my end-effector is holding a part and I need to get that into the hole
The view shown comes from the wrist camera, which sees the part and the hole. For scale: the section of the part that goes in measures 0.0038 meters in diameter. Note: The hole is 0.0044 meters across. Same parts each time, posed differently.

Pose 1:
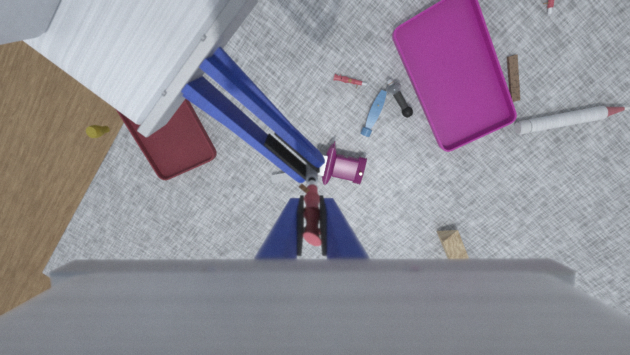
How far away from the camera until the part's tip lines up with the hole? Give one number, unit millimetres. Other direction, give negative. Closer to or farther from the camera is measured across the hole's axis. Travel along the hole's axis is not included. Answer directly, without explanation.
0
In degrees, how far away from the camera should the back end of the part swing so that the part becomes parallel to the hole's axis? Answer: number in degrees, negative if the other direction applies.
0
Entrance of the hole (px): [312, 180]
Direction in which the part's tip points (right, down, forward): [0.00, -0.48, 0.88]
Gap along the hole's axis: 3 mm

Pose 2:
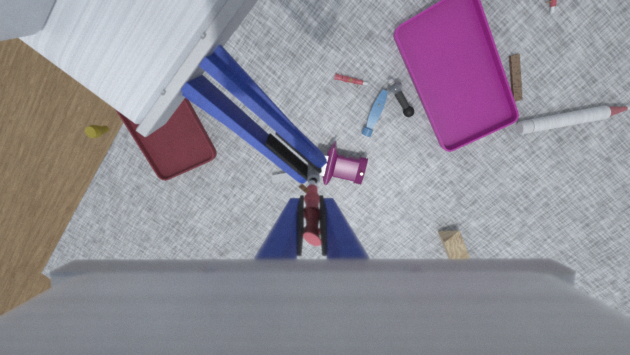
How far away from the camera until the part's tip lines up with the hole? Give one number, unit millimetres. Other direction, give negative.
-1
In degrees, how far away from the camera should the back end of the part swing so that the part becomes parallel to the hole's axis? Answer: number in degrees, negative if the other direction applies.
0
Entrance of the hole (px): [313, 180]
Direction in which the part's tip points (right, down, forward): [0.00, -0.48, 0.88]
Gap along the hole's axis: 1 mm

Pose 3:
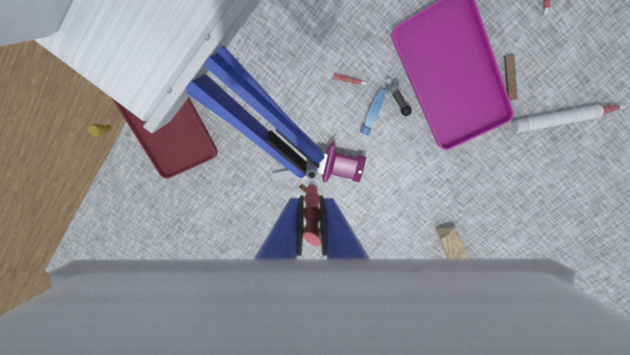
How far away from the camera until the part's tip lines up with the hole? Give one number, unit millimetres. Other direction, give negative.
0
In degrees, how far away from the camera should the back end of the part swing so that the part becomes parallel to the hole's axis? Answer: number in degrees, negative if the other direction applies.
0
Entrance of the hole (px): [311, 175]
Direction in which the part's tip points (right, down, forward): [0.00, -0.48, 0.88]
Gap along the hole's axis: 9 mm
